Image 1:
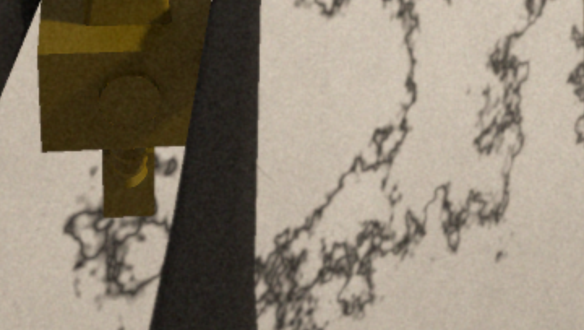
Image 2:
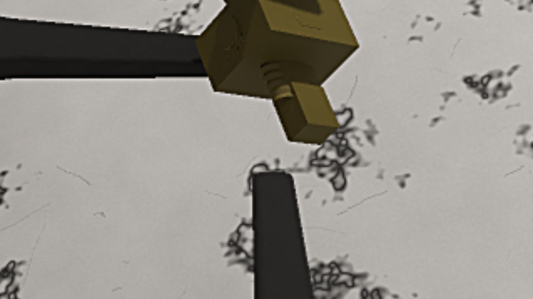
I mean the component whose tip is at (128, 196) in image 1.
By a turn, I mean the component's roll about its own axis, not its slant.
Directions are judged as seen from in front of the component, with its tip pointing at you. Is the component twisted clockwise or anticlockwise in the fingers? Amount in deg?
Clockwise, 9 degrees
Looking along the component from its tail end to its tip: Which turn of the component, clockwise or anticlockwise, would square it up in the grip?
Clockwise
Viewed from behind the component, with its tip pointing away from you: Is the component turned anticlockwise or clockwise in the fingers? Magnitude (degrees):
Anticlockwise, 9 degrees
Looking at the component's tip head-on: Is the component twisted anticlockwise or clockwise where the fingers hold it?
Clockwise
